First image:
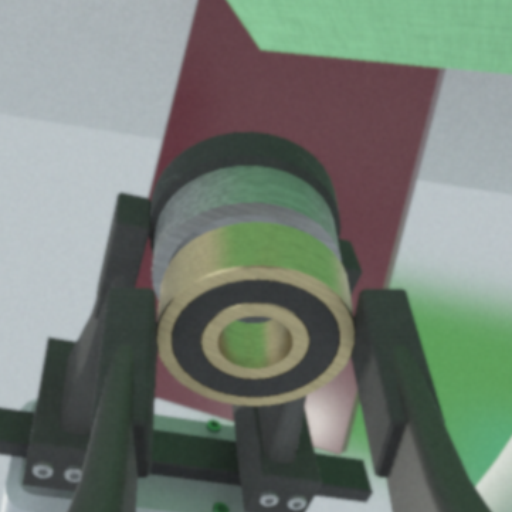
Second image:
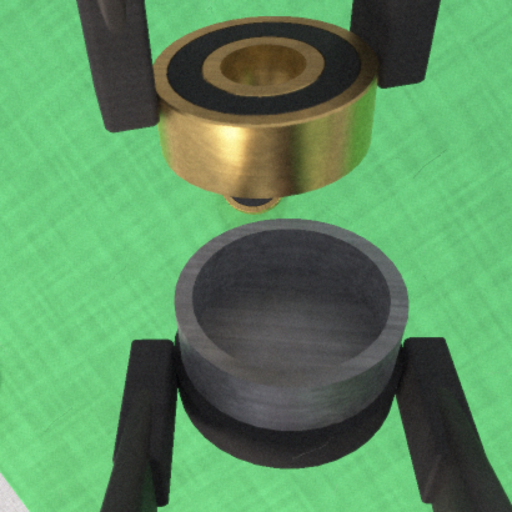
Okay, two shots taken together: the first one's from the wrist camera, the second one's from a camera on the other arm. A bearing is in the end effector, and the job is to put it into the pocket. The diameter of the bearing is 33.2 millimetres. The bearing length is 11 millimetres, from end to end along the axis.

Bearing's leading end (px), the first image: (254, 298)
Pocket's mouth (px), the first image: (246, 278)
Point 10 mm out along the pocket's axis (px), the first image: (248, 312)
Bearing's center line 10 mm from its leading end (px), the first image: (255, 338)
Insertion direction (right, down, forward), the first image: [0.00, -0.73, 0.68]
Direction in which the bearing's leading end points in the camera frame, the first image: [0.03, -0.71, 0.71]
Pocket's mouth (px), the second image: (290, 293)
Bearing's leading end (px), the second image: (265, 135)
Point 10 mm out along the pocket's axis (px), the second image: (293, 249)
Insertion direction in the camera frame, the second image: [0.02, 0.60, 0.80]
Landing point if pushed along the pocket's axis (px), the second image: (263, 238)
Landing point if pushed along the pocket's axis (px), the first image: (249, 223)
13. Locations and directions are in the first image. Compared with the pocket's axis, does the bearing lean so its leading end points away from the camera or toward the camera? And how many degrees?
Away, 2.3°
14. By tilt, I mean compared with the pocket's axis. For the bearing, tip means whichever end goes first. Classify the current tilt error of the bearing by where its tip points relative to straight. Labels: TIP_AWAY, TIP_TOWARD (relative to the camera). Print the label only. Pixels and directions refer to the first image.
TIP_AWAY
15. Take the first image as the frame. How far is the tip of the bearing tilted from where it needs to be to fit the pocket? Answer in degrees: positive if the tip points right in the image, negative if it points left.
+1.5°
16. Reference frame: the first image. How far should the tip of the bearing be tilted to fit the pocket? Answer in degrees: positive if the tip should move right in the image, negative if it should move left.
-1.5°
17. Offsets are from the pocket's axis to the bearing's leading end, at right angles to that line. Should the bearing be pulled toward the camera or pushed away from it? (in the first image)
pushed
